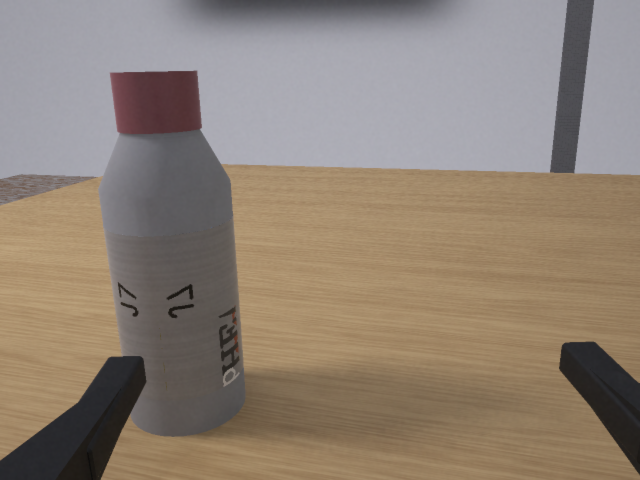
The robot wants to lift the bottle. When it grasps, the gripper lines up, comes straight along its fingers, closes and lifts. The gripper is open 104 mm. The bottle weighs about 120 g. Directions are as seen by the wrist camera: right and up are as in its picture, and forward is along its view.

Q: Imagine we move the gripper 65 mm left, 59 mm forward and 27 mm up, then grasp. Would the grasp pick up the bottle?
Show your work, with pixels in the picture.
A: Open fingertips: (16, 255) and (308, 246)
Their height above the table: 65 mm
Way in: clear.
The fingers overlap it by 18 mm from their tips.
Width at the pads: 43 mm
Once gripped, the pads press on it about 10° from head-on.
Weight: about 120 g
Center of mass: (175, 272)
The pads can hold that.
Answer: Yes
